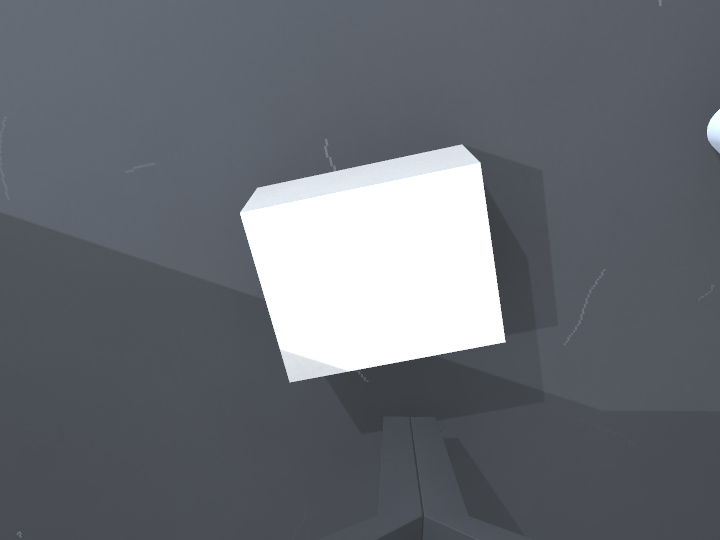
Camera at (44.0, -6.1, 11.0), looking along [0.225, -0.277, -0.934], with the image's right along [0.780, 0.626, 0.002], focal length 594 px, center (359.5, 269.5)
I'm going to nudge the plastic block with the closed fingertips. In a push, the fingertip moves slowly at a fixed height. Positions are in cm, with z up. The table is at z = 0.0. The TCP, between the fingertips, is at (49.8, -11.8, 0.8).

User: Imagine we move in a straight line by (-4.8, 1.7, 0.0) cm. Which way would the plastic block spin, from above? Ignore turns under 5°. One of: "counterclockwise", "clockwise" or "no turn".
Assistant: clockwise
